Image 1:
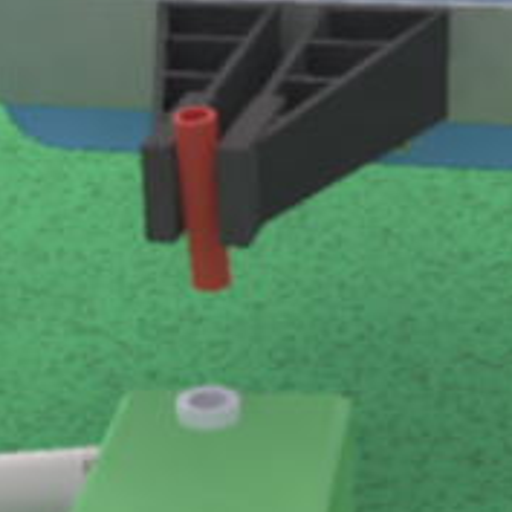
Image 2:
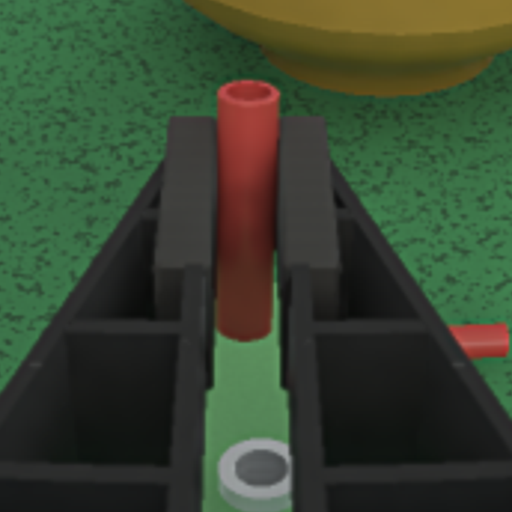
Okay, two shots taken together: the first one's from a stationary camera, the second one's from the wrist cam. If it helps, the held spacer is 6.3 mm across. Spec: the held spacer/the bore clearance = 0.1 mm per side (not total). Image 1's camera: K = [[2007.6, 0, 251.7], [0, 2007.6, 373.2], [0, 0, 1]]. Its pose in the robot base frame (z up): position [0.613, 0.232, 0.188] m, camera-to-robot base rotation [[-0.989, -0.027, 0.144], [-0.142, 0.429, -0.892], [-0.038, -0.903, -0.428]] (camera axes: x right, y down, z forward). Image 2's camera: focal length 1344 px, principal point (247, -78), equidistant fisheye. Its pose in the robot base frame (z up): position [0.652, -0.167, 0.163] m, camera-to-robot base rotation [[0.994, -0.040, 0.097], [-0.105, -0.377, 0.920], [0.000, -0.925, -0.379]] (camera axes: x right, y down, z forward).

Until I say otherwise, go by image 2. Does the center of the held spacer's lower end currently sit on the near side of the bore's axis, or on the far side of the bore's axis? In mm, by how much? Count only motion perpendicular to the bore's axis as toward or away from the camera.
1.3 mm to the far side
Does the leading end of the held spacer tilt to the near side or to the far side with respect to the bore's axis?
near side
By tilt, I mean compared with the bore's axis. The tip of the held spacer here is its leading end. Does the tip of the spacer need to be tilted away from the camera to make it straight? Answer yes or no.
yes
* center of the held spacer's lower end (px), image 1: (211, 282)
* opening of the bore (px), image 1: (208, 400)
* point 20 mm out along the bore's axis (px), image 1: (202, 285)
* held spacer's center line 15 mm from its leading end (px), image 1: (202, 196)
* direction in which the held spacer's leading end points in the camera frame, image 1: [0.08, 0.85, 0.52]
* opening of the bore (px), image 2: (261, 468)
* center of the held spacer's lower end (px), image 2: (244, 326)
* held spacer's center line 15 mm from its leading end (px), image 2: (246, 207)
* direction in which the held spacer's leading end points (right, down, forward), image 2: [-0.02, 0.96, 0.27]
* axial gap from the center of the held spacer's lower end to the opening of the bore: 21.2 mm
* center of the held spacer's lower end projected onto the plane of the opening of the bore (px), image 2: (244, 460)
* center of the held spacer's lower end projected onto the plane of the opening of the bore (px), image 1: (217, 404)
